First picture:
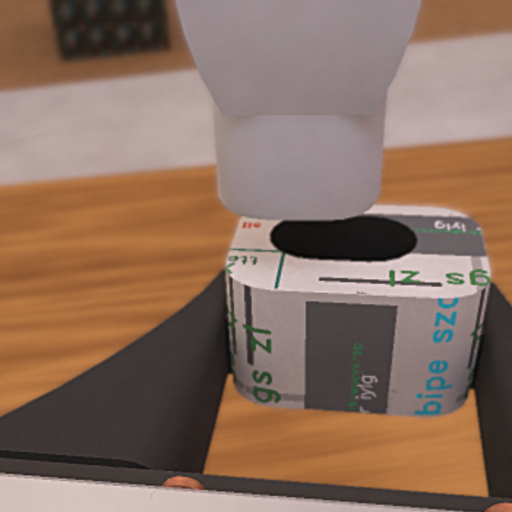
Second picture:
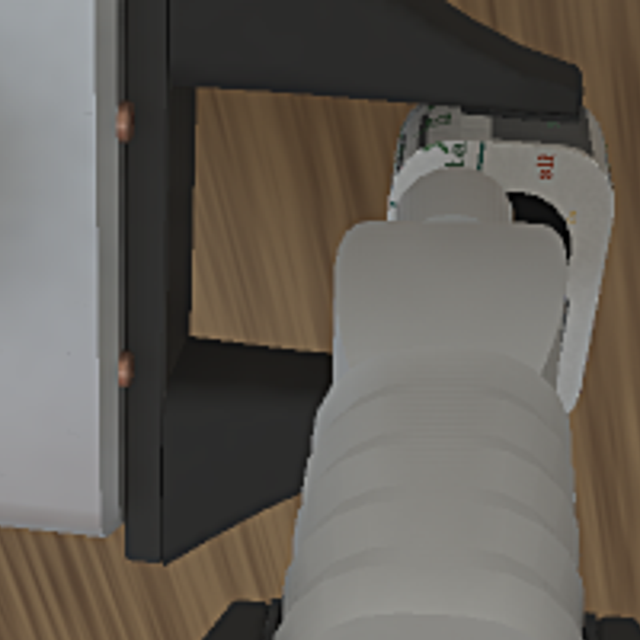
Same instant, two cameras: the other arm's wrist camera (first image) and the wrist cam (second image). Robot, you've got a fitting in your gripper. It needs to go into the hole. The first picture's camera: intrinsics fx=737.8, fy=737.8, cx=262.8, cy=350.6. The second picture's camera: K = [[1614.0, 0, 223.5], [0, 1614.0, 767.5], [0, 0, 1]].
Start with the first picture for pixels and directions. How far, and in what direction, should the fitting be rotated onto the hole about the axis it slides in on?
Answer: 4 degrees clockwise
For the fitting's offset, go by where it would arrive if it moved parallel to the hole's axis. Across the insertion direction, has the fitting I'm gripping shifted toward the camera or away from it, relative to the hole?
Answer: It has shifted toward the camera.
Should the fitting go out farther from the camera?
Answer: Yes
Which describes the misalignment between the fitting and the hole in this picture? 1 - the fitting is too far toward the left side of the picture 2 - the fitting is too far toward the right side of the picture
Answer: 1
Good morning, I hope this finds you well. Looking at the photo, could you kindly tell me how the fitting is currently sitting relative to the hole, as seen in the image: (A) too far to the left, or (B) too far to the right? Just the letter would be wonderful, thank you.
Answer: A
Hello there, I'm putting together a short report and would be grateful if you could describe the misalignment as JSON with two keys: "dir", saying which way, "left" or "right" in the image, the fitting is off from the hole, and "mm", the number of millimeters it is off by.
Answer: {"dir": "left", "mm": 6.7}
